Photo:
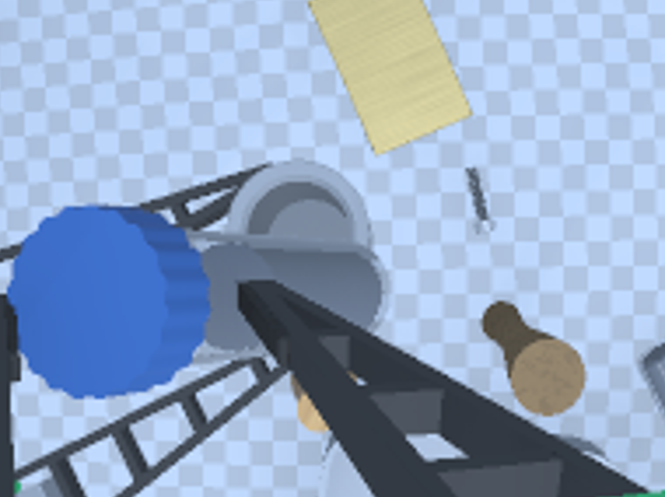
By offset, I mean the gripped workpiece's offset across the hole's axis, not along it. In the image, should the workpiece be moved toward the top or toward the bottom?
Top

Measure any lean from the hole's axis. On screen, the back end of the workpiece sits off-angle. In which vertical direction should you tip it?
Up

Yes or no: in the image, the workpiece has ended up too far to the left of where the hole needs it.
No

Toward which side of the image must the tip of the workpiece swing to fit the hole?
Left

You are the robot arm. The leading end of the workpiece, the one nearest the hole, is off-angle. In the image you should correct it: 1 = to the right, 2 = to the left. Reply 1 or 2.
2

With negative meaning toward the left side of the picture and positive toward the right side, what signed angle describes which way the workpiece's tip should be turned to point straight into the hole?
-19°
